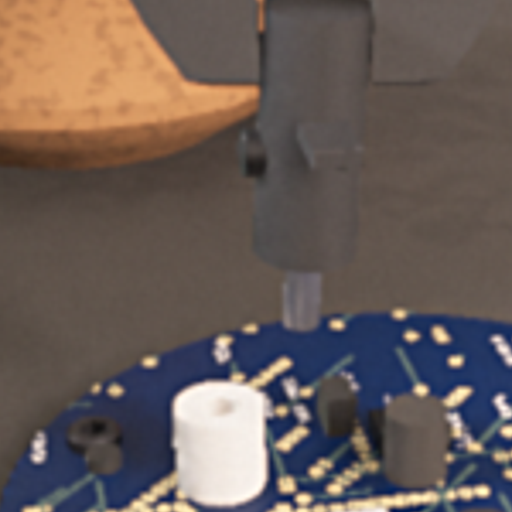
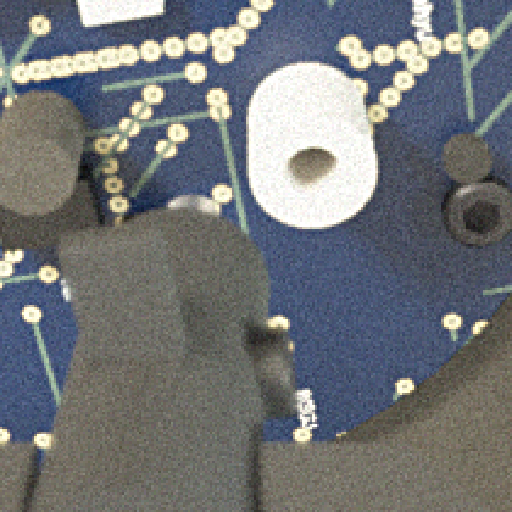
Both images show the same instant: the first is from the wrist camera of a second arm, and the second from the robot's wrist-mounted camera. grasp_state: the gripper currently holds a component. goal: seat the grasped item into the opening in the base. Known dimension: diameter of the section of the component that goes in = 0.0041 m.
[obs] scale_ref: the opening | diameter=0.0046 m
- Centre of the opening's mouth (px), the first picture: (219, 405)
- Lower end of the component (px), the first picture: (300, 322)
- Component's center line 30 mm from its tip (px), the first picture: (313, 70)
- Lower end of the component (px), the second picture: (192, 219)
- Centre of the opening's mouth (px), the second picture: (313, 172)
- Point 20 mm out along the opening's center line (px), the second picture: (327, 310)
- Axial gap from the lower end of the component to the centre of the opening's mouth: 12.1 mm
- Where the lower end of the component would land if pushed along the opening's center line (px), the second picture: (197, 144)
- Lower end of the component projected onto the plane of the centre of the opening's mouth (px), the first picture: (300, 415)

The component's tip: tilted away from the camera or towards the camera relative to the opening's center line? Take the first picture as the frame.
Away

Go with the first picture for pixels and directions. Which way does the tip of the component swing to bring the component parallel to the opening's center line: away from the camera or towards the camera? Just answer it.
Towards

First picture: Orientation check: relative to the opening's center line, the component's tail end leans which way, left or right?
Right

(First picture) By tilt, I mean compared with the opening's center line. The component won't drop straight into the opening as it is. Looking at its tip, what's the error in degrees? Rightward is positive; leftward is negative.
-2.4°

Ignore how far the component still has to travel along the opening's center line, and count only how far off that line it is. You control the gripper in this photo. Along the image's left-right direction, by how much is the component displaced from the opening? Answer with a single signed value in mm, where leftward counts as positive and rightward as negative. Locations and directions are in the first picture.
-9.3 mm

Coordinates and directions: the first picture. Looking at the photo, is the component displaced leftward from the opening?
No

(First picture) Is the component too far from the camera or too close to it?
Too close to the camera, by 2.6 mm.

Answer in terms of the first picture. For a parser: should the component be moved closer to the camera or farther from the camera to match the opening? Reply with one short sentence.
It should be moved farther from the camera.
